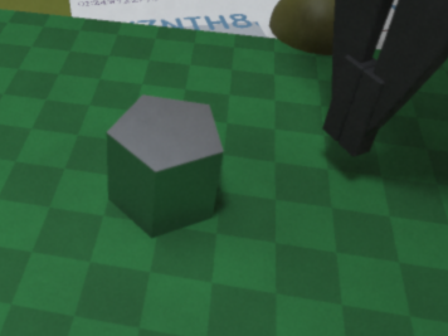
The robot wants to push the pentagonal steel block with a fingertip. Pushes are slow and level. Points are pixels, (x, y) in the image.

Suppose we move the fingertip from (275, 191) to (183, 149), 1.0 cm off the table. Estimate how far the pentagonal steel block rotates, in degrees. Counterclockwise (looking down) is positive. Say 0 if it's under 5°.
29

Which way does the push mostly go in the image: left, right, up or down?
left
